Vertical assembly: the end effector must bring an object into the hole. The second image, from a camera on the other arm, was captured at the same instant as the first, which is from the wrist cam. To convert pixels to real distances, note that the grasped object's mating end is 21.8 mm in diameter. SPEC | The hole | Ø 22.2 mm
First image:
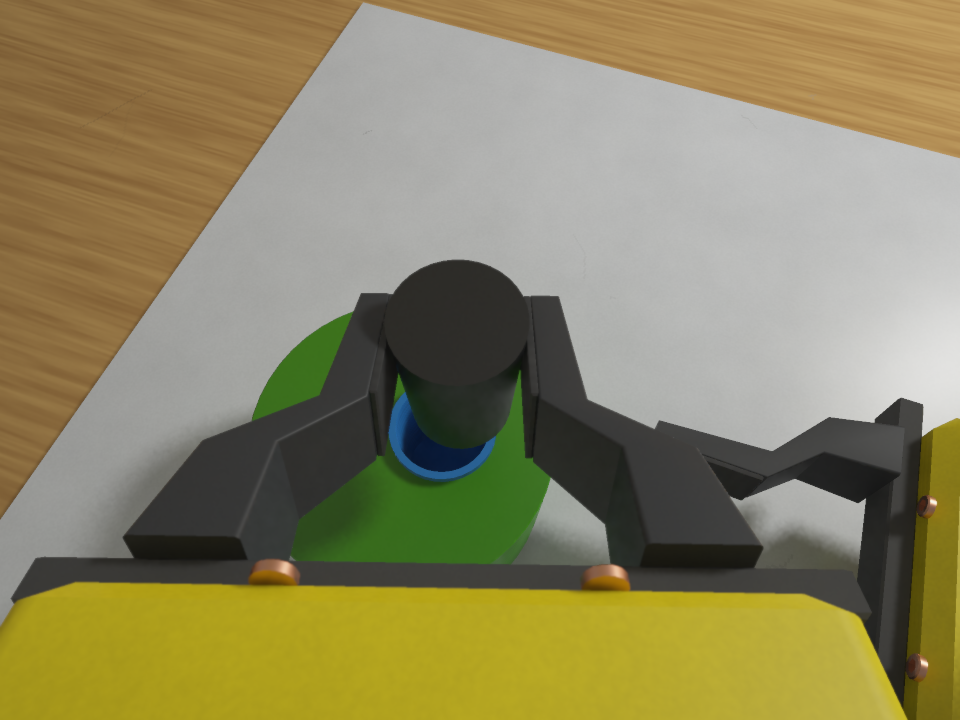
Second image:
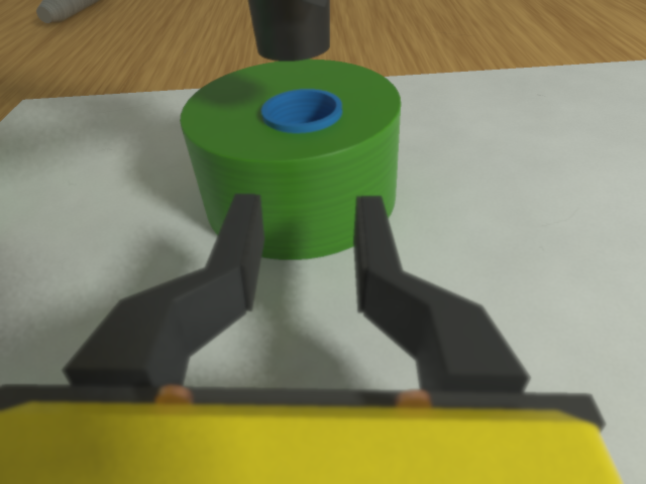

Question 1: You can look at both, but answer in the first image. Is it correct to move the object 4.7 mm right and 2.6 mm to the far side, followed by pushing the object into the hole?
Not yet. That move goes the wrong way. Move the object 4.7 mm left and 2.6 mm to the far side. Then guide it straight in.
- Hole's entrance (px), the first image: [442, 426]
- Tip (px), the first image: [461, 401]
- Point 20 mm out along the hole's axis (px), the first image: [438, 392]
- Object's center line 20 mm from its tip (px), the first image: [459, 358]
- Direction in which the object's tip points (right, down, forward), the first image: [-0.01, 0.44, 0.90]
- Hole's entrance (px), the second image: [301, 106]
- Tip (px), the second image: [293, 47]
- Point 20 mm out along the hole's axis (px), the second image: [295, 42]
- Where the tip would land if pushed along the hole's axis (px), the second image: [300, 114]
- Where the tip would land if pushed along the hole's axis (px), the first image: [463, 434]
